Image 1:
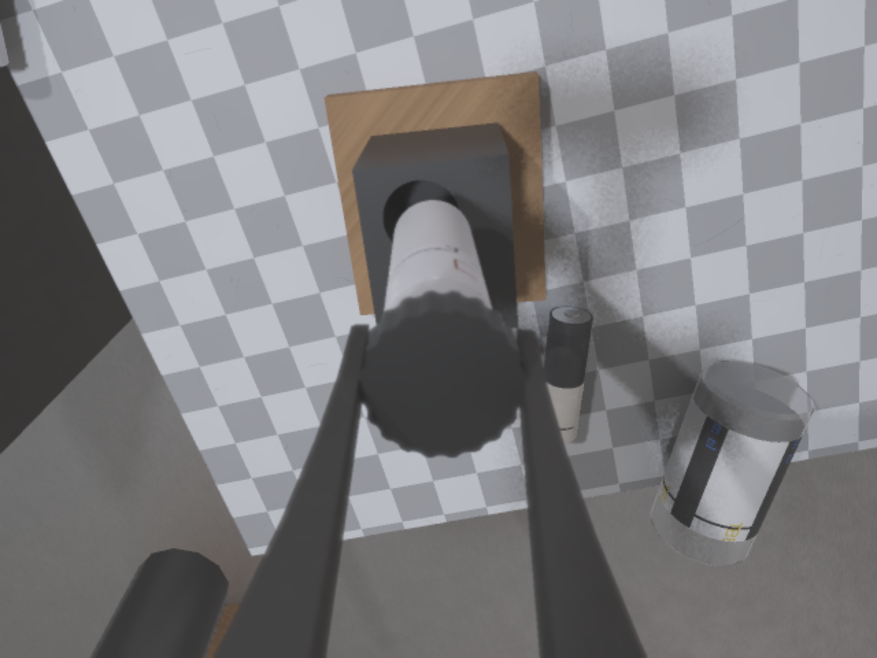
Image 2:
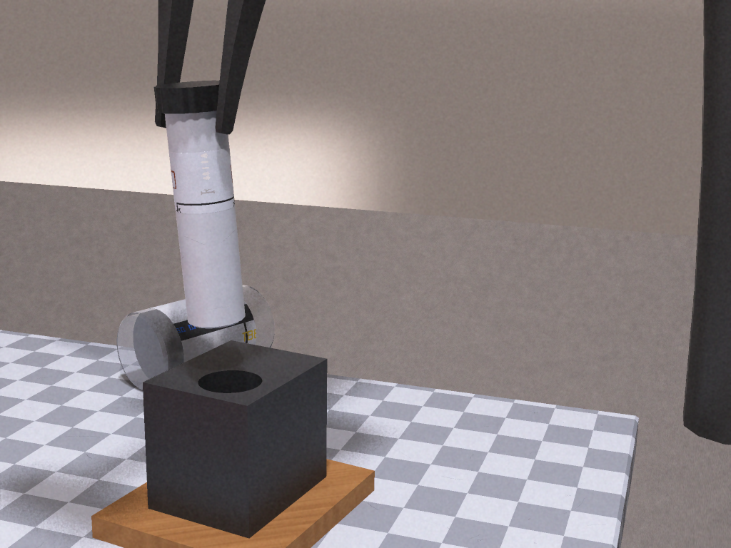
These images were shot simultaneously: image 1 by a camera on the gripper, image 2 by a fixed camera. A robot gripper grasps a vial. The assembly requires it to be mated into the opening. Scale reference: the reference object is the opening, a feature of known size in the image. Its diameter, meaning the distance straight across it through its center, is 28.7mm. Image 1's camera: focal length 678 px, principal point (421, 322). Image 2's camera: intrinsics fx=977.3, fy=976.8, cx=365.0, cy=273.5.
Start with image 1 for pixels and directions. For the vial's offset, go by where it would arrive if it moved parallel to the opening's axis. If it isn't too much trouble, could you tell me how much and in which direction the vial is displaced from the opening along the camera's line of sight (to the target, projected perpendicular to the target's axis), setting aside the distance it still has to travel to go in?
3.1 mm toward the camera
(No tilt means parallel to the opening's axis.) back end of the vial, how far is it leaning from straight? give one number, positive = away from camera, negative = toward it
-4°
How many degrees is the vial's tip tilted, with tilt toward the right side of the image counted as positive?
-2°
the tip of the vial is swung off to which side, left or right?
left
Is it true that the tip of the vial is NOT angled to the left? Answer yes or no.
no
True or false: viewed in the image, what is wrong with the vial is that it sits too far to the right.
True
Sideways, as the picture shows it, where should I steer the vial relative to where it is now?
Further left
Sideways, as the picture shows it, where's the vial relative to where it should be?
Too far right
